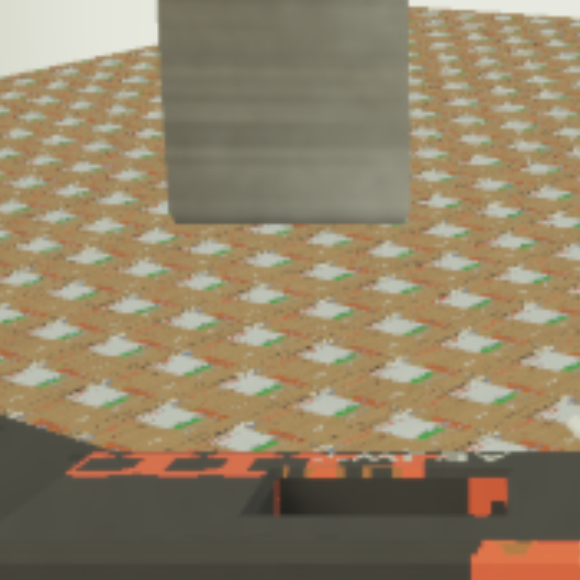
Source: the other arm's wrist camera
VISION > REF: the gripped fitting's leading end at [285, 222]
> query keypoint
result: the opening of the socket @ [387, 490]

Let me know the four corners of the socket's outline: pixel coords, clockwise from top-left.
[278, 469], [505, 469], [512, 514], [249, 513]
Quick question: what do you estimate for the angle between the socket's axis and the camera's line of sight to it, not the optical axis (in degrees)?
80
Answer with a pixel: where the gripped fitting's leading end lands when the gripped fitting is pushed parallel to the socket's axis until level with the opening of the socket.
[295, 479]
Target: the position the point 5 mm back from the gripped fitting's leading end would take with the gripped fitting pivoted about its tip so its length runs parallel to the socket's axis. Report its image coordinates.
[281, 100]
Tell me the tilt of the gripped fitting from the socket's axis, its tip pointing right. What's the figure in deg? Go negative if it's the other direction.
0
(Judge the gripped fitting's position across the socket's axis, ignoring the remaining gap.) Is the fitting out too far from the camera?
Yes
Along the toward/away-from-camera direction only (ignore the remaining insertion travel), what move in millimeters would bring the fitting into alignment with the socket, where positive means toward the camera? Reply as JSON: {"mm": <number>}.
{"mm": 3.0}
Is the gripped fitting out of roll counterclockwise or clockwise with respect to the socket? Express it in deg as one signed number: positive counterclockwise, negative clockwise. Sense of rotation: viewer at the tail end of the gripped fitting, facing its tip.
9
